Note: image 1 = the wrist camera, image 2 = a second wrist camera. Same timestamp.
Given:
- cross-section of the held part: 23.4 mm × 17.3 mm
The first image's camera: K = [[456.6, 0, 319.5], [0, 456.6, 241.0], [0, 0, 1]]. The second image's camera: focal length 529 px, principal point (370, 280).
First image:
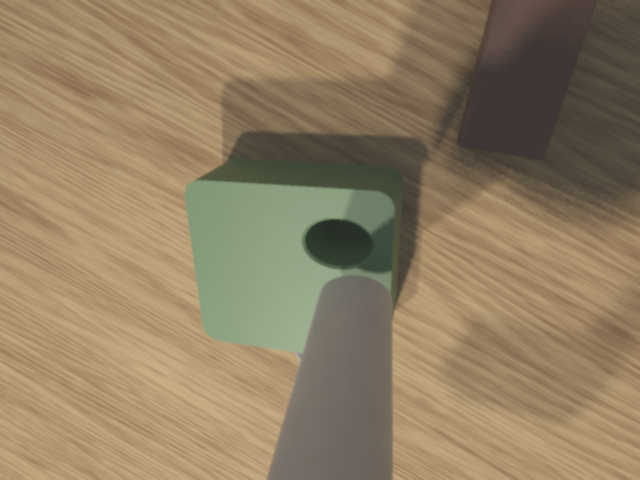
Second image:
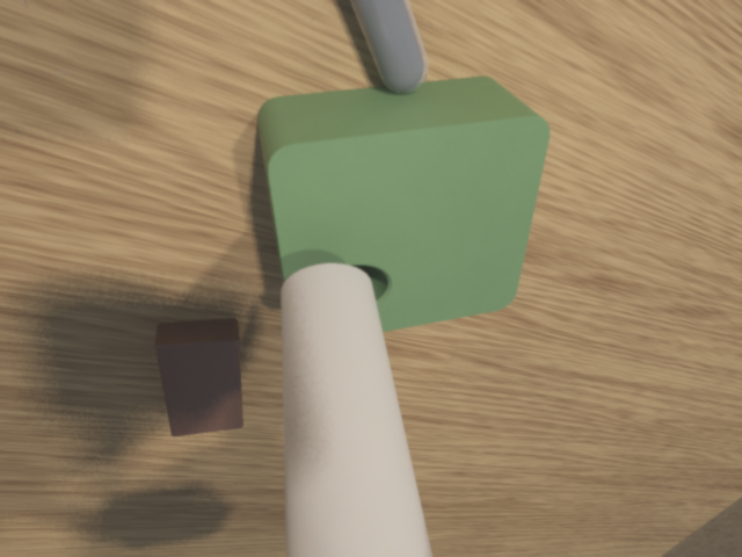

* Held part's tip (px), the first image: (355, 299)
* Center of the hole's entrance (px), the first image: (337, 244)
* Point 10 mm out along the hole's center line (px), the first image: (331, 256)
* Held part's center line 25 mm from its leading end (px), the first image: (348, 346)
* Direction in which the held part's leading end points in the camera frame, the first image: [0.14, -0.39, 0.91]
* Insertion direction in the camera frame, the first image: [0.24, -0.40, 0.89]
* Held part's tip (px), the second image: (327, 290)
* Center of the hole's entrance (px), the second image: (350, 291)
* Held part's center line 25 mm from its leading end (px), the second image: (335, 363)
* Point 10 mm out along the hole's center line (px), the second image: (358, 313)
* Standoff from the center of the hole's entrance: 12.8 mm
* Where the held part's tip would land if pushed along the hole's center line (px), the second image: (318, 260)
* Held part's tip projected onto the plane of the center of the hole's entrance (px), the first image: (361, 280)

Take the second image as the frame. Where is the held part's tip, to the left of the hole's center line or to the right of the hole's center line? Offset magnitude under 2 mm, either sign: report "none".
Left

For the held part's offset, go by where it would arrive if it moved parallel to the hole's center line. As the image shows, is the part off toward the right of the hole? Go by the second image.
No

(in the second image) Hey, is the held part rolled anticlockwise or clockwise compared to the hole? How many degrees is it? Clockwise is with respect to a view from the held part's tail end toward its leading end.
1° clockwise

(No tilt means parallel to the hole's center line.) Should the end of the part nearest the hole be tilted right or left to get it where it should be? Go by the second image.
left

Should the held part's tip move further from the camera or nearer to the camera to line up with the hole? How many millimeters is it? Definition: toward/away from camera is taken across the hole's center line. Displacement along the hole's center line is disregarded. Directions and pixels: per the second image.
14.2 mm further

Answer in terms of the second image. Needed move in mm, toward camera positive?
-14.2 mm
